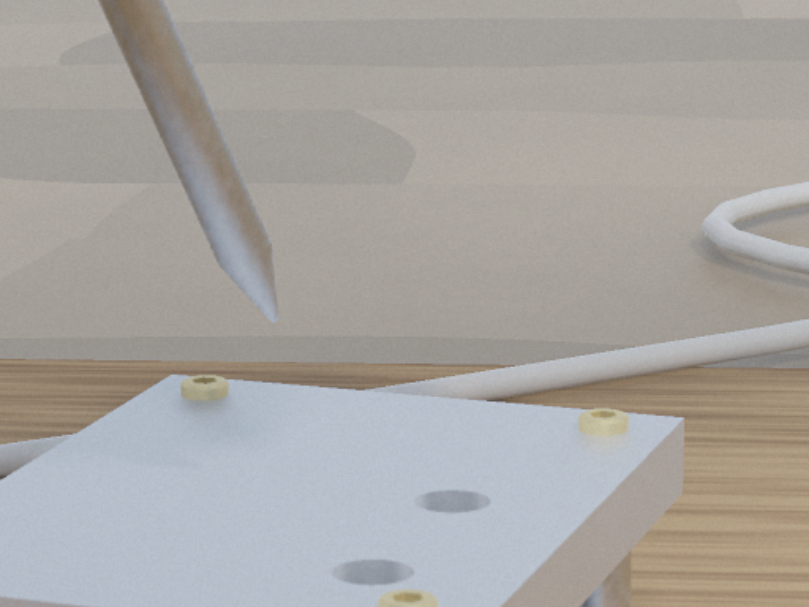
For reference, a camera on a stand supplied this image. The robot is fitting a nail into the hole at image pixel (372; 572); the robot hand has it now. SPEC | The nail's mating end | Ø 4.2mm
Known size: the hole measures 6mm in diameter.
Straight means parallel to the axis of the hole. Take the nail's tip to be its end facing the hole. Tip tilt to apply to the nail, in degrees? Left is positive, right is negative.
+19°
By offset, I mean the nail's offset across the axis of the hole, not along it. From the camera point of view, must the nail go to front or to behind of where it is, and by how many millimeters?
To front, 10.1 mm
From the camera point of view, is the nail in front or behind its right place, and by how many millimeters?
Behind, 10.1 mm
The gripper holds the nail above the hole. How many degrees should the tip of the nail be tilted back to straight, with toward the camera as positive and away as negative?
+21°
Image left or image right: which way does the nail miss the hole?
Image left
